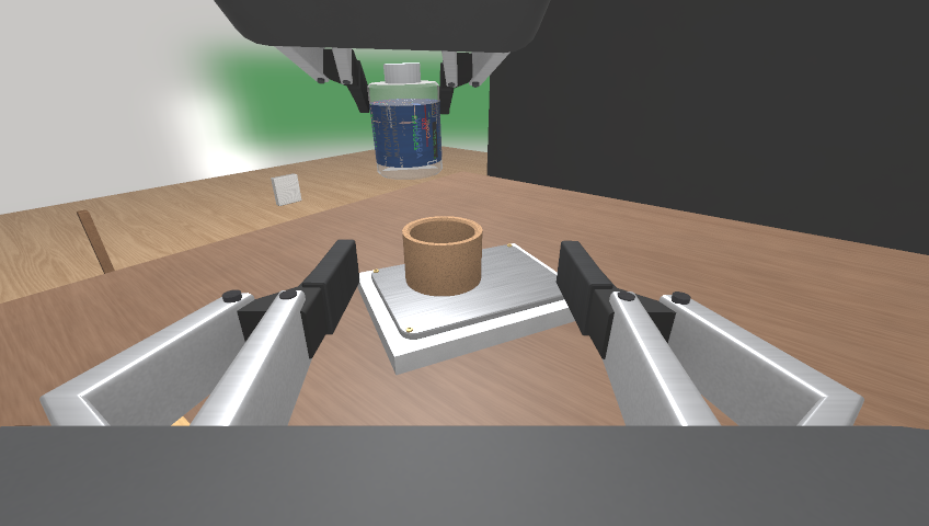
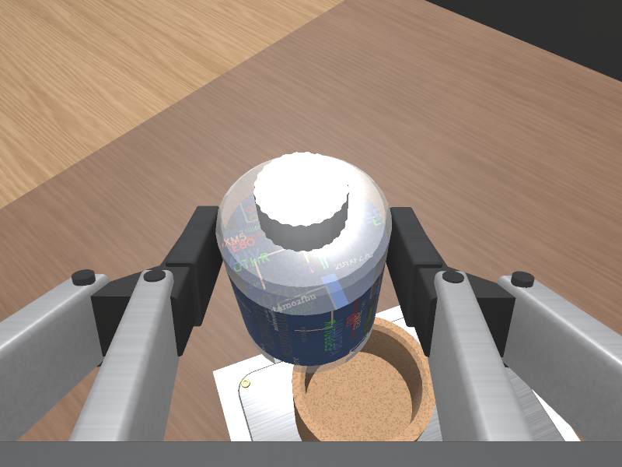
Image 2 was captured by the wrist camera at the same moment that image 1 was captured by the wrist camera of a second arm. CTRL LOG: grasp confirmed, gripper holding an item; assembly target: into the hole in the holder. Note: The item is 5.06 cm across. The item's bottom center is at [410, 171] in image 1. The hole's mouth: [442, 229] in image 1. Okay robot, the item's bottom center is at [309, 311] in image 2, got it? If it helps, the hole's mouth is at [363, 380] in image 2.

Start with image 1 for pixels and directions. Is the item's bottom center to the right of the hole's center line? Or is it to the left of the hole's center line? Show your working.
Bottom at [410, 171], hole at [442, 229]
Gap along the axis ≈ 45.0 mm
Pushed straight in, it lands at [413, 225]
Its miss has a component of 28.9 px to the left
Scale that way ≈ 1.21 px/mm
Offset = 28.9 / 1.21 = 23.9 mm
Final answer: left
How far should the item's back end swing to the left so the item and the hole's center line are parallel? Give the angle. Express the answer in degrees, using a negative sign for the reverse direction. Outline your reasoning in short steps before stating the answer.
Bottom at [410, 171]
50 mm back along its center line: [404, 103]
If it were straight, that would be at [406, 103]
The difference has a component of 1.7 px to the left
At about 1.38 px/mm, that's 1.7 / 1.38 = 1.2 mm
Its back end leans asin(1.2 / 50) = 1° that way, so its bottom points to the right
Final answer: -1
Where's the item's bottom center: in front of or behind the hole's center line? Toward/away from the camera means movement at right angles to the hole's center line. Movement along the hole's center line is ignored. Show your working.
Image 1: bottom at [410, 171], hole at [442, 229]
Image 2: bottom at [309, 311], hole at [363, 380]
Let g be the gap along the axis, d the offset away from image 1's camera, and s the offset to the right in image 1
s ≈ -23.8 mm
In image 1 it looks 45.9 mm out along the axis: 0.93 g + 0.36 d + 0.01 s = 45.9
In image 2 it looks 19.7 mm out along the axis: 0.35 g + 0.89 d + 0.28 s = 19.7
Solving: g = 45.0 mm, d = 11.9 mm
Final answer: behind
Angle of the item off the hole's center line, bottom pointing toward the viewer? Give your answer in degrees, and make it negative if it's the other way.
-2
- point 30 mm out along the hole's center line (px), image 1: [441, 193]
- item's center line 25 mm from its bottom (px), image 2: [307, 280]
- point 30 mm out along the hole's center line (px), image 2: [369, 353]
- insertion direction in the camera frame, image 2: [0.00, 0.59, 0.80]
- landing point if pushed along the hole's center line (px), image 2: [310, 356]
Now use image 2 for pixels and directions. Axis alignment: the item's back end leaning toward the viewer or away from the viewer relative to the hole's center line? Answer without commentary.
toward
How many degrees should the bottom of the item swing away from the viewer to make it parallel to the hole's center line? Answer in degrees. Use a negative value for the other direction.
-2
